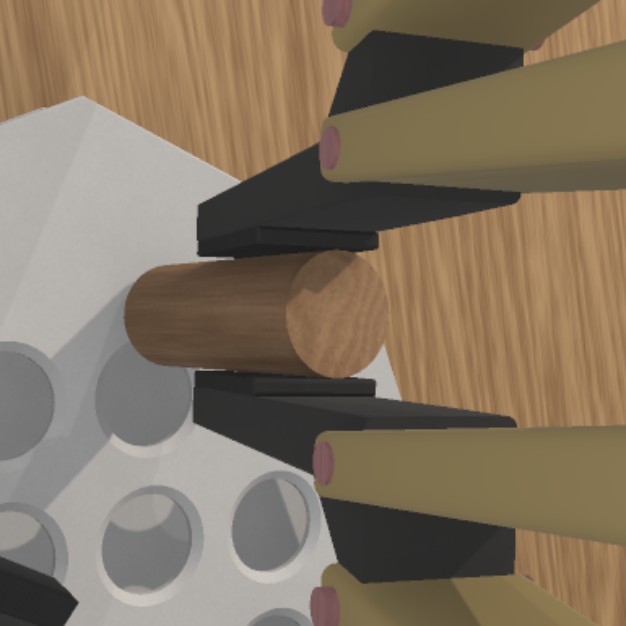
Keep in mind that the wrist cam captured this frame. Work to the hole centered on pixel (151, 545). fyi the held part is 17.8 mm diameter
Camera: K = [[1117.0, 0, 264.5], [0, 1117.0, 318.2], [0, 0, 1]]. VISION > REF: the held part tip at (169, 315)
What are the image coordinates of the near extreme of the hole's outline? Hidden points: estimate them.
(107, 536)
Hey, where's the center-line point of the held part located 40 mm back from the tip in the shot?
(299, 314)
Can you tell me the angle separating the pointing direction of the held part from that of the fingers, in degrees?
14°
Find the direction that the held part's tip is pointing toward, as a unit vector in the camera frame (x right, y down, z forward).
[-0.55, 0.00, 0.84]
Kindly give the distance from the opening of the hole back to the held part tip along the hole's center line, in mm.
2 mm
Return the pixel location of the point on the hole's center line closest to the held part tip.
(157, 548)
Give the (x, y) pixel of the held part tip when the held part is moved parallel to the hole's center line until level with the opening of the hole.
(163, 315)
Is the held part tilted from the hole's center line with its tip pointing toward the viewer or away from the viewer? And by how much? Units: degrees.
away, 1°
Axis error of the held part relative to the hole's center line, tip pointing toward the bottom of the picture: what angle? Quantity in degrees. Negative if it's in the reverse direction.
+2
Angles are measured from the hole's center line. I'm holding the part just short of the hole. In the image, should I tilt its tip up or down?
Up
